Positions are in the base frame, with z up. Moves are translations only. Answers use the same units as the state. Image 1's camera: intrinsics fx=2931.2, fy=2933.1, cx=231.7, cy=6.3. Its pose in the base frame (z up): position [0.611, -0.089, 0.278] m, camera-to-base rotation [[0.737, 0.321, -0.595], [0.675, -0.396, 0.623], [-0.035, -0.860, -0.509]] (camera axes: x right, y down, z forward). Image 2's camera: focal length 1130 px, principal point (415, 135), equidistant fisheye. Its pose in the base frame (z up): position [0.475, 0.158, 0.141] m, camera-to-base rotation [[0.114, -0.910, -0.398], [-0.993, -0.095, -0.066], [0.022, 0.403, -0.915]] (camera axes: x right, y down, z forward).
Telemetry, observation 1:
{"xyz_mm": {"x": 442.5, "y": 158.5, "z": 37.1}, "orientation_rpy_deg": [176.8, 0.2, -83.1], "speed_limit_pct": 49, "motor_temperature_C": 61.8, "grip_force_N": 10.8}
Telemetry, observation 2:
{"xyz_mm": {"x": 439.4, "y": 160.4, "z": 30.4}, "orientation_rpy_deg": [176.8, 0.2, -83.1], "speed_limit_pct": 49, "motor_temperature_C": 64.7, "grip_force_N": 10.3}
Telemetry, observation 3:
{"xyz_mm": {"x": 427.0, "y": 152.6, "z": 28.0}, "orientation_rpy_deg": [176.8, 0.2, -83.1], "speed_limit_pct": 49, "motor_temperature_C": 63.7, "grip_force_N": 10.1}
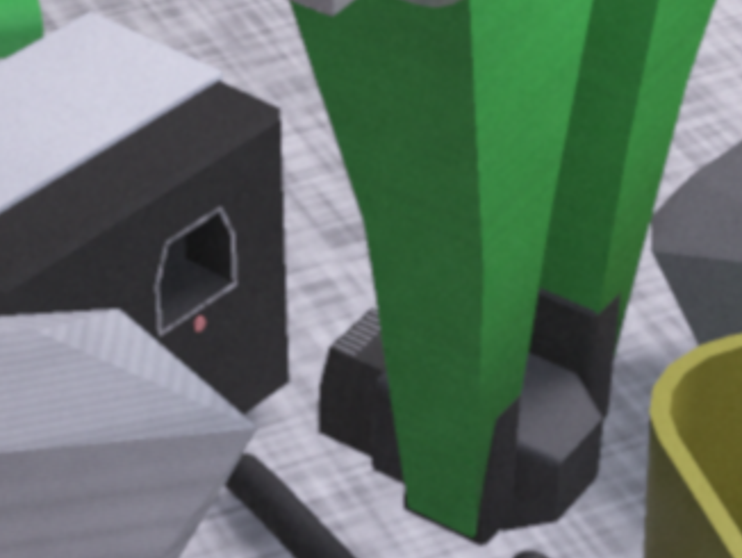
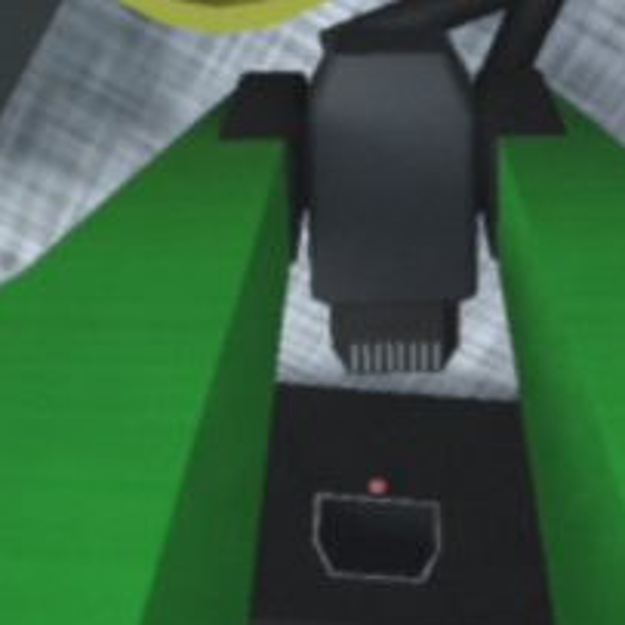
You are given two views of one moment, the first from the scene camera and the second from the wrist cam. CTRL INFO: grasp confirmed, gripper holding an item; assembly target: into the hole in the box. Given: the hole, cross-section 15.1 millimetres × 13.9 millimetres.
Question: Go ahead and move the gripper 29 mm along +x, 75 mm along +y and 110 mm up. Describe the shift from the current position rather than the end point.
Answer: {"x": 29.0, "y": 75.0, "z": 110.0}
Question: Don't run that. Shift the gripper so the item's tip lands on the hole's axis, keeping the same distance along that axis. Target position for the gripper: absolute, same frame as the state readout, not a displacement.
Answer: {"x": 427.0, "y": 152.0, "z": 31.9}
